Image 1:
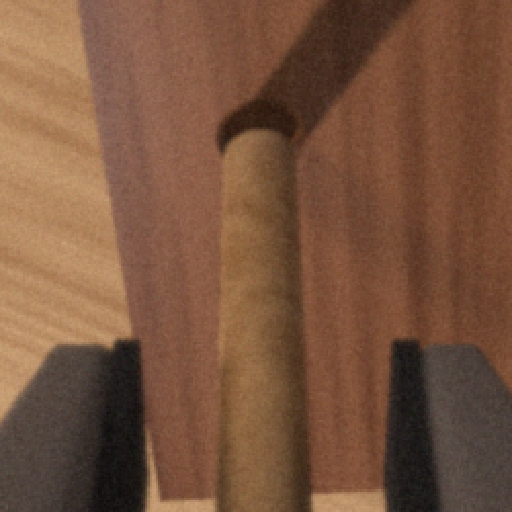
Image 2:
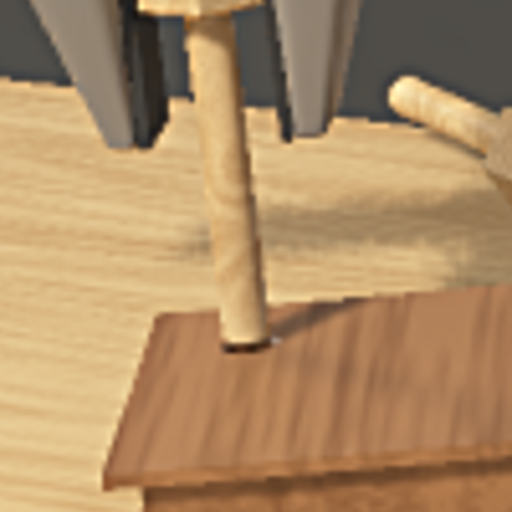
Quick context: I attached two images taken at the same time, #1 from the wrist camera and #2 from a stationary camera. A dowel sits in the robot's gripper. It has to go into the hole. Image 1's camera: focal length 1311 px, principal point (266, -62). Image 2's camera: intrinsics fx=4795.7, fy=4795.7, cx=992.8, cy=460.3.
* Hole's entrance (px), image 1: (261, 137)
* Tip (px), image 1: (260, 158)
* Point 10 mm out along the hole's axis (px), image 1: (261, 229)
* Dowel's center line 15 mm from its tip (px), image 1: (262, 308)
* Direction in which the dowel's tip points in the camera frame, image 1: [-0.01, -0.49, 0.87]
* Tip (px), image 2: (247, 335)
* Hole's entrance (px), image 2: (250, 343)
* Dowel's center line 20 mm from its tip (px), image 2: (226, 162)
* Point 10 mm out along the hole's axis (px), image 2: (239, 258)
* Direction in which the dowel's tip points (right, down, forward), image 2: [0.06, 0.94, 0.34]
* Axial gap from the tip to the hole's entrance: 1.3 mm
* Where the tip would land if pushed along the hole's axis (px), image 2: (248, 346)
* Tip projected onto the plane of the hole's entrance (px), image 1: (260, 146)
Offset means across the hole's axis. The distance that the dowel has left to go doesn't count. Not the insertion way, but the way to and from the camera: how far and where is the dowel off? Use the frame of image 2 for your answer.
0.9 mm too close to the camera
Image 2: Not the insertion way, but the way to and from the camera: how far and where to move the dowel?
0.9 mm farther from the camera
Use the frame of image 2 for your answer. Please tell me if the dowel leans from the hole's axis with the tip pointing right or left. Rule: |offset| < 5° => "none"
none
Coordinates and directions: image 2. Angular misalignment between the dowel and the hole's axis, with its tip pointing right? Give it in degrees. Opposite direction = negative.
0
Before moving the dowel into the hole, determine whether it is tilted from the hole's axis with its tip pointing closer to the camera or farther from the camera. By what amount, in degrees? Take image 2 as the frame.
0°
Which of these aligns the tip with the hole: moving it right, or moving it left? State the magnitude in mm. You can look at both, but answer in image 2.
0.2 mm right
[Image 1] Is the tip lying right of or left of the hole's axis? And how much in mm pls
0.1 mm left
